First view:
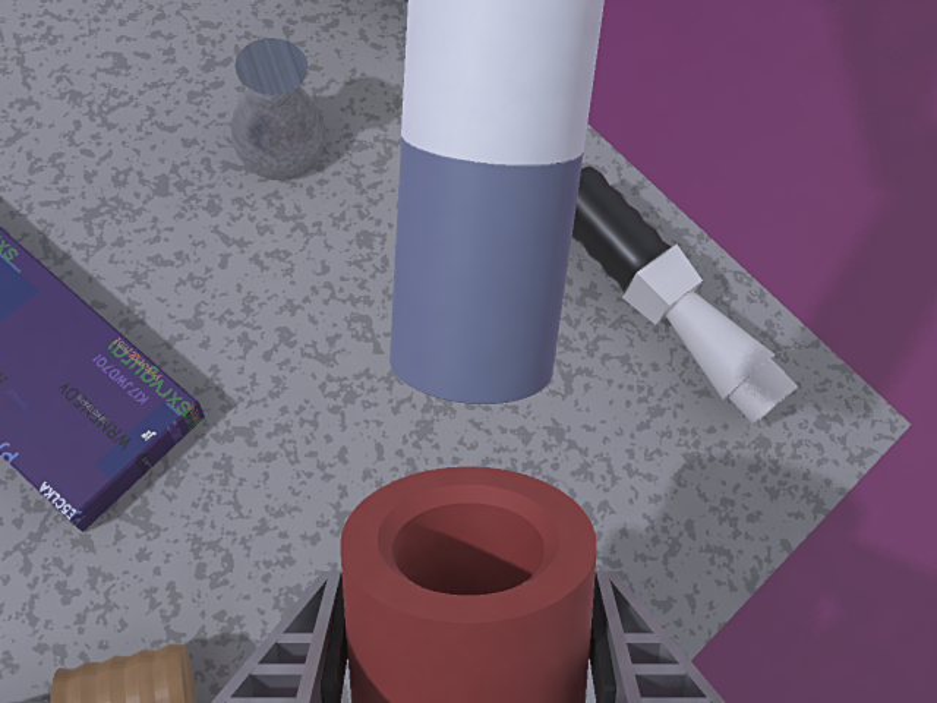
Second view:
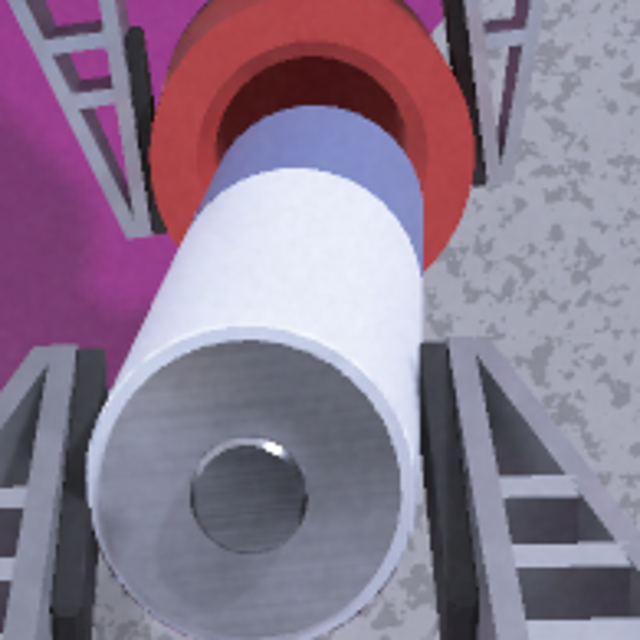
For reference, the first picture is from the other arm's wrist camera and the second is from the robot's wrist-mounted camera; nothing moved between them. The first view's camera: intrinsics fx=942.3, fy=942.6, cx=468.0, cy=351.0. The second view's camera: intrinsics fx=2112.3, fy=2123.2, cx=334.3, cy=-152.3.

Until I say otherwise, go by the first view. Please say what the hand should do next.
Swing the held part's back end 5 deg to the left, pivoting on its tip. Then push it straight in.
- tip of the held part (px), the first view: [471, 366]
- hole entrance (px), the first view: [468, 535]
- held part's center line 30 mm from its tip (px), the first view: [496, 94]
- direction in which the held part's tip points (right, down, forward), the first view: [-0.08, 0.90, 0.44]
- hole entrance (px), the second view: [312, 156]
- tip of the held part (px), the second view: [316, 211]
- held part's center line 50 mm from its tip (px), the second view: [271, 400]
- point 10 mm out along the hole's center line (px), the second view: [315, 178]
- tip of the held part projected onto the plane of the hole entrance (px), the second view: [309, 156]
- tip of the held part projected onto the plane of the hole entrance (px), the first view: [470, 535]

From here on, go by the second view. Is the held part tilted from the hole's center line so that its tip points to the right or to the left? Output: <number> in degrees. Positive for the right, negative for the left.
5

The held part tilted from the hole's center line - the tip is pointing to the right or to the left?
right
